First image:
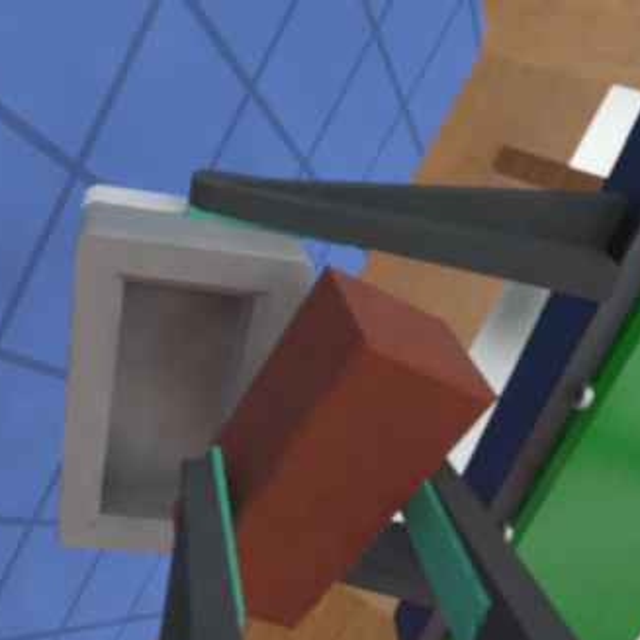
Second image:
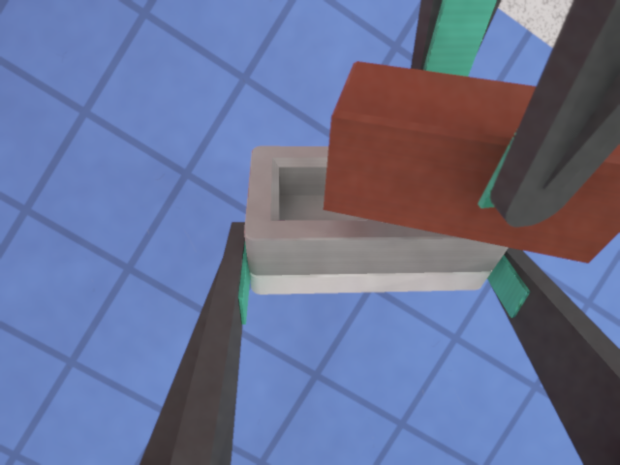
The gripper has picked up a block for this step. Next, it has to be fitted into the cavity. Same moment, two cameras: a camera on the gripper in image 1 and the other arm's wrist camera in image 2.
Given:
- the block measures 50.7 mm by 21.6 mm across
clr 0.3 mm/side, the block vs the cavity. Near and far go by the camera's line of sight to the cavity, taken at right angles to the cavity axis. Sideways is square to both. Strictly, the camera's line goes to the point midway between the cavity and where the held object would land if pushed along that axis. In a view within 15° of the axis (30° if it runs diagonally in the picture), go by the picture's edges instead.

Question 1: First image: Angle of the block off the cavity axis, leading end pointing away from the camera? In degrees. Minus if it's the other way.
-1
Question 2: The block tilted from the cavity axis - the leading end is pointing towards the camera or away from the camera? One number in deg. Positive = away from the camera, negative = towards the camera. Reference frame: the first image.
-1
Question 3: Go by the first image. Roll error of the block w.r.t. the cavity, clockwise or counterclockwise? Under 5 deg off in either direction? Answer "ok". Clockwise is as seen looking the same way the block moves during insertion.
Clockwise
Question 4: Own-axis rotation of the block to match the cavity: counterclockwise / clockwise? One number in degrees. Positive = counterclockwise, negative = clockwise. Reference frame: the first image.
+18
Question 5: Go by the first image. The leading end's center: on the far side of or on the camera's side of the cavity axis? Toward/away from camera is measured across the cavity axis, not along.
Camera's side
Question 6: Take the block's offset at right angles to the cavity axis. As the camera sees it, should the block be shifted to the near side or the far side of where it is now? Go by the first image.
the far side
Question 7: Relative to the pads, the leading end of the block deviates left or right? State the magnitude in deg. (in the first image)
1 deg left
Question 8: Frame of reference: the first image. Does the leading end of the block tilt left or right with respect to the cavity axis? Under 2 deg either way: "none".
none
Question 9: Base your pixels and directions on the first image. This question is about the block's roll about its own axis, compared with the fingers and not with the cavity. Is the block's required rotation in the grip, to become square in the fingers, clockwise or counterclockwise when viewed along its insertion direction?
Counterclockwise
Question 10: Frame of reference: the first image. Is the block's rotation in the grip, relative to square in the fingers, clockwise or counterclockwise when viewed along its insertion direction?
Clockwise
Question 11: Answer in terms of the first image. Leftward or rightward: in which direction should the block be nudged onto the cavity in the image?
Leftward
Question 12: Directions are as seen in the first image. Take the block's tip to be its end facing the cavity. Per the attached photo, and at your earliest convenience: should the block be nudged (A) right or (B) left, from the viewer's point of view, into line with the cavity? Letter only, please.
B
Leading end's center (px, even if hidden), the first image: (296, 419)
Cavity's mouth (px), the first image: (169, 422)
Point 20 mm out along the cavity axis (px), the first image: (174, 492)
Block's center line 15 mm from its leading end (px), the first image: (314, 476)
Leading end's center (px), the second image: (447, 202)
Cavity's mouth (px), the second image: (372, 186)
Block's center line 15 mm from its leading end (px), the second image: (473, 143)
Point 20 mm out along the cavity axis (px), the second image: (387, 120)
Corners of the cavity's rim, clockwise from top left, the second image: (278, 161), (450, 162), (477, 213), (278, 214)
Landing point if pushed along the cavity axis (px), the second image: (431, 238)
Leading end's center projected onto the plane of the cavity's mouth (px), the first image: (285, 382)
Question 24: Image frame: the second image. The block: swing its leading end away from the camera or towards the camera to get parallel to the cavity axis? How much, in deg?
1 deg towards
